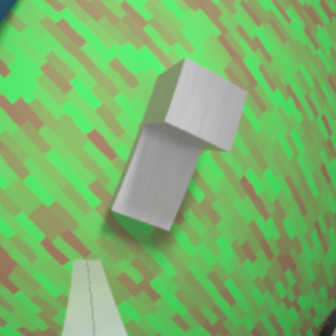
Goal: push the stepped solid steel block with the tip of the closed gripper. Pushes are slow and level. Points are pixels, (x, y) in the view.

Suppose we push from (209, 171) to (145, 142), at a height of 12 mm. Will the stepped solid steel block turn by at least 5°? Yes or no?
Yes
